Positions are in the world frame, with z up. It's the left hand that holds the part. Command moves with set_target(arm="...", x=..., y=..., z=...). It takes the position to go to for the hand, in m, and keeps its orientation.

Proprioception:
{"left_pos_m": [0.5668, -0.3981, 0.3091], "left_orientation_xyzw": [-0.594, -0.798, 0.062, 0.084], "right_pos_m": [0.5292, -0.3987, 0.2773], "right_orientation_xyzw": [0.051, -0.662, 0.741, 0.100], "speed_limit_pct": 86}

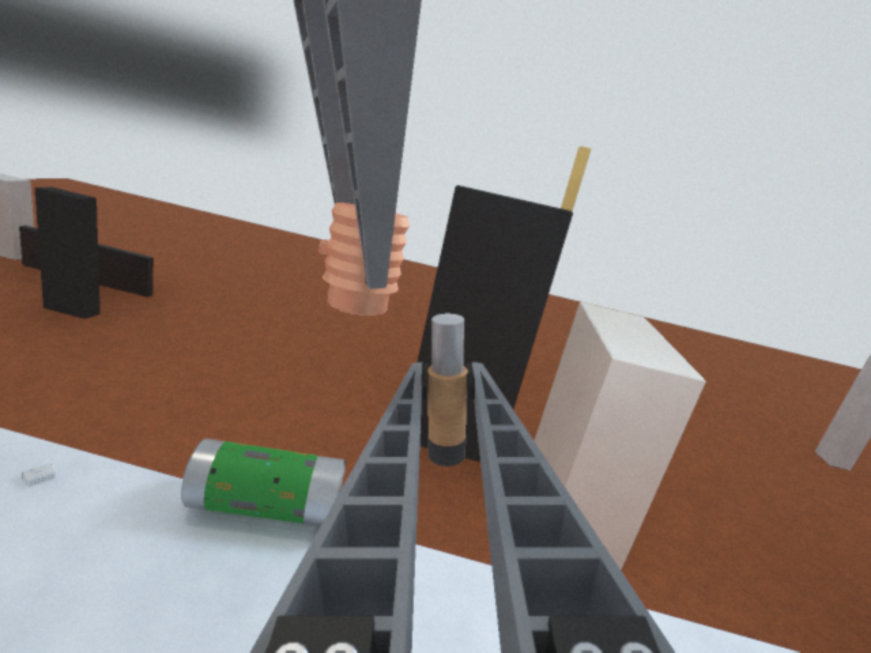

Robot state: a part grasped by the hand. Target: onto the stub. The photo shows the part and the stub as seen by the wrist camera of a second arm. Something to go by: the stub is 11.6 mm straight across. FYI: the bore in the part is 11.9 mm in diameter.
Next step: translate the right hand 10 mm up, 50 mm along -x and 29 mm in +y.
set_target(arm="right", x=0.4792, y=-0.3697, z=0.2873)
